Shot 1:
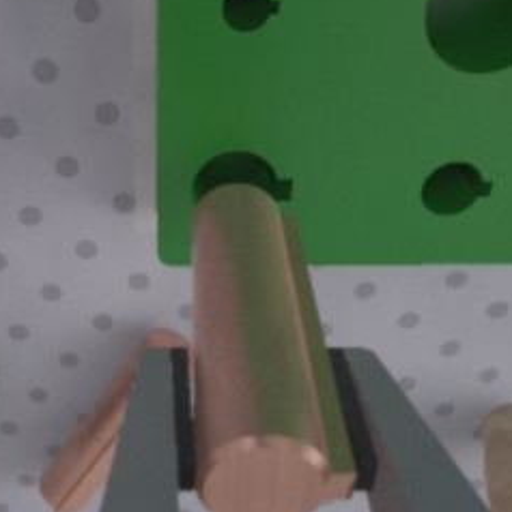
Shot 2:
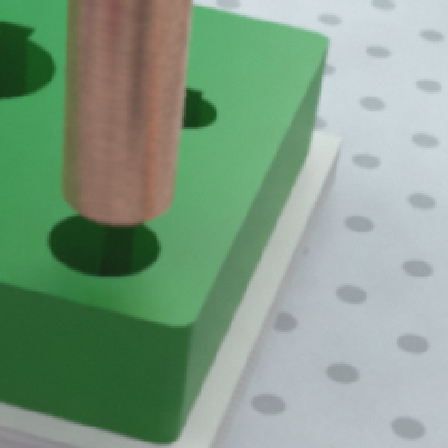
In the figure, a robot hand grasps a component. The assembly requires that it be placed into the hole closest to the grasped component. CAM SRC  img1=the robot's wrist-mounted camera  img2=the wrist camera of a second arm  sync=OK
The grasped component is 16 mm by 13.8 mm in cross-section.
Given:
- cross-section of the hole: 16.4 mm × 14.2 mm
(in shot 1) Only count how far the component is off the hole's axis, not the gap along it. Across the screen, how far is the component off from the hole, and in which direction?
0.9 mm to the left
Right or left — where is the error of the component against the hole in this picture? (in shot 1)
Left
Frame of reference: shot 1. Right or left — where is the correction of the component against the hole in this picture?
Right
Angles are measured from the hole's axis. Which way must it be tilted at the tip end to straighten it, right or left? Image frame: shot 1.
left
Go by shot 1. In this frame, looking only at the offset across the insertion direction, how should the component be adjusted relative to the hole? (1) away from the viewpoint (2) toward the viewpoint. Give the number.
2
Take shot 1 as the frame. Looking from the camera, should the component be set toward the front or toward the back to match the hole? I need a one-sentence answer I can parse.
It should be set toward the front.
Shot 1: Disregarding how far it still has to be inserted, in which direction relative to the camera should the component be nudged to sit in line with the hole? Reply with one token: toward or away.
toward
